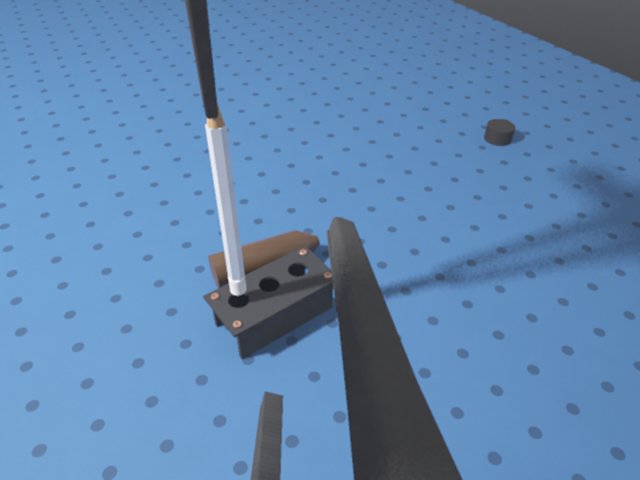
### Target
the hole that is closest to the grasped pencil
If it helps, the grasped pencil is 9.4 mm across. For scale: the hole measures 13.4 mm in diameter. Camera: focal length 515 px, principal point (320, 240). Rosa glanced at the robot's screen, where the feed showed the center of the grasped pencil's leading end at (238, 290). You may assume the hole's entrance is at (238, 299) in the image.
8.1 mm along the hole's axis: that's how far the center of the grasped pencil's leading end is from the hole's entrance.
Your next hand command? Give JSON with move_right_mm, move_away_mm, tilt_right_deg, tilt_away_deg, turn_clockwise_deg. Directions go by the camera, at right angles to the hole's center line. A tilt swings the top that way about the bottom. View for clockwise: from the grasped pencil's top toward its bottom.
{"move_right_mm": -0.6, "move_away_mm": -0.1, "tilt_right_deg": 0, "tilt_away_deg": 1, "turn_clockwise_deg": 0}
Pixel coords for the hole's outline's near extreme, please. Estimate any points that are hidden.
(240, 307)
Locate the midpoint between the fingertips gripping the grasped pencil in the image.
(210, 110)
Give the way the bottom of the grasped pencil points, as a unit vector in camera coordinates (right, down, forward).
[-0.01, 0.74, 0.67]
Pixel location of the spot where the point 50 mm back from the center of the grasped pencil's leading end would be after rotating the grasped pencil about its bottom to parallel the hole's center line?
(229, 226)
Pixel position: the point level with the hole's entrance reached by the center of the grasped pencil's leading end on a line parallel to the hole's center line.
(239, 299)
